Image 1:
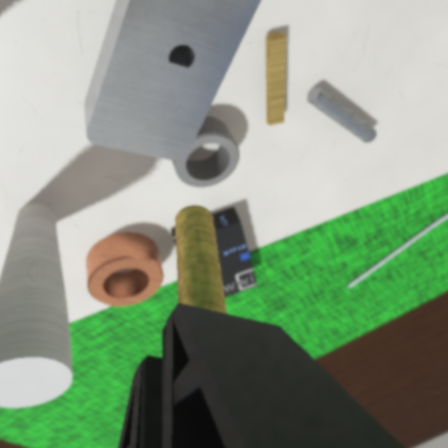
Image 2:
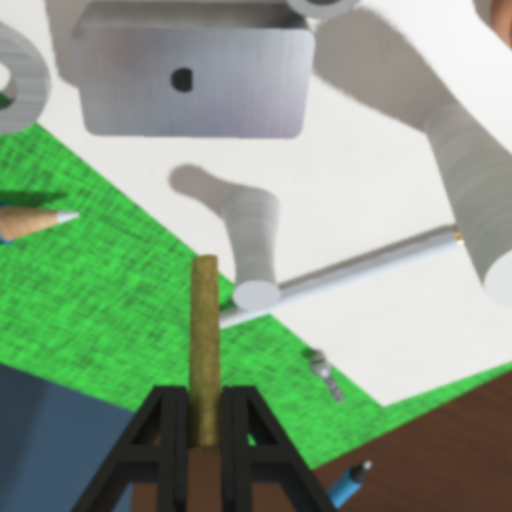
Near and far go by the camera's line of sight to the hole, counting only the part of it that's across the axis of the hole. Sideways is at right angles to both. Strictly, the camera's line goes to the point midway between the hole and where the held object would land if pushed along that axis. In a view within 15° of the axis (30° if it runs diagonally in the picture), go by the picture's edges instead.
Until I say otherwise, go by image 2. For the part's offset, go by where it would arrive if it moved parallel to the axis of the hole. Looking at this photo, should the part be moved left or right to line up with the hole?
It should be moved left.

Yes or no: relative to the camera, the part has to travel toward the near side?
Yes

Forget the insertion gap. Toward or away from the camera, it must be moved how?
Toward the camera

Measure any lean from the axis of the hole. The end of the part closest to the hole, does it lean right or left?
It leans left.

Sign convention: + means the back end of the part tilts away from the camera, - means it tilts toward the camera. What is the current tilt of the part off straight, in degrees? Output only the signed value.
+10

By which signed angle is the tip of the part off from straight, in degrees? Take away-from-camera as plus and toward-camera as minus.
-10°

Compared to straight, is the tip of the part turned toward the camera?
Yes
